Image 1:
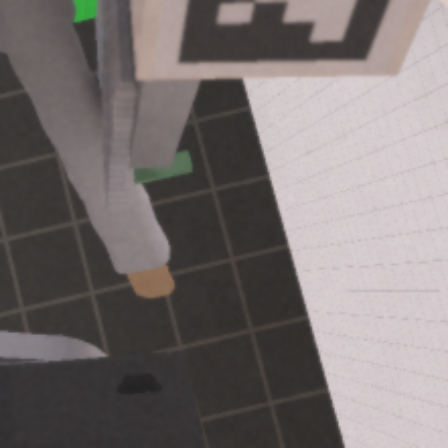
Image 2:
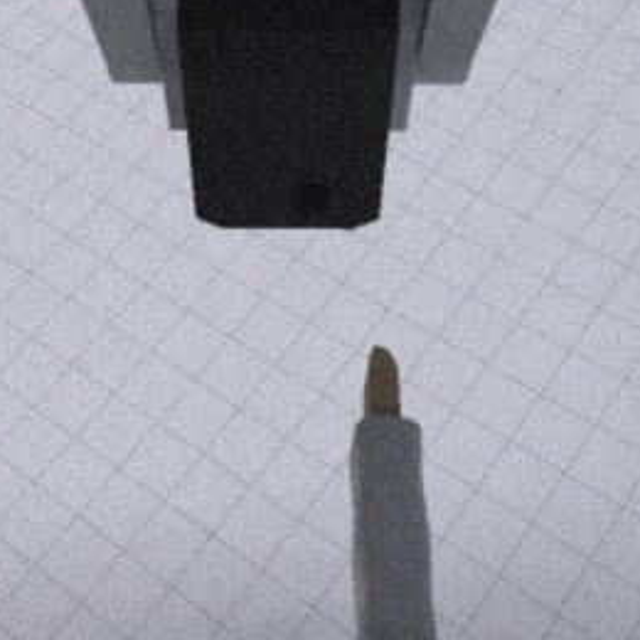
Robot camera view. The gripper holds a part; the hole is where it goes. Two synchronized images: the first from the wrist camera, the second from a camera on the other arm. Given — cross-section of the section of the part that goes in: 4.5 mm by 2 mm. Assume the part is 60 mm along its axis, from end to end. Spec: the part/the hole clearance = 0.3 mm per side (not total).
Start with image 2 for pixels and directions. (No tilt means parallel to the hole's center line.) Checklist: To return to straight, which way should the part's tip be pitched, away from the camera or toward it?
The tip should be pitched 18° toward the camera.
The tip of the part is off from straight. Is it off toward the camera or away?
away
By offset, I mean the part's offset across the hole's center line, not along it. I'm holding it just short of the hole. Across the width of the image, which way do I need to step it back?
To the left.
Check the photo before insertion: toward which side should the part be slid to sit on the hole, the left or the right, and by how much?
The left, 5 mm
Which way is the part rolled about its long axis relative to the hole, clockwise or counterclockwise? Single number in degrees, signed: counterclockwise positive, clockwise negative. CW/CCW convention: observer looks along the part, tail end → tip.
-5
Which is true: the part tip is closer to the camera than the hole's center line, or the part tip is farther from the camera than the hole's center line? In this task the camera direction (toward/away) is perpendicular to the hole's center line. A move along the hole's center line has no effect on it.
farther
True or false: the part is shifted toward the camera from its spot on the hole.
False
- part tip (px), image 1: [159, 292]
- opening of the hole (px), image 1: [138, 383]
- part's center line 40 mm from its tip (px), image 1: [46, 54]
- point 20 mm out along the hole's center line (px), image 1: [145, 280]
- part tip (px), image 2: [379, 357]
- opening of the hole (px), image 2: [312, 199]
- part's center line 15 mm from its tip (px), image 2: [390, 543]
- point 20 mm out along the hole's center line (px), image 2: [314, 466]
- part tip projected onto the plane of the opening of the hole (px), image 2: [373, 217]
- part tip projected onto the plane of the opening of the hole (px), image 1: [154, 347]
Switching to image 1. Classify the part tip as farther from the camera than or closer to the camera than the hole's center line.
farther
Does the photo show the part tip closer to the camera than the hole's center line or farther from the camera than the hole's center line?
farther
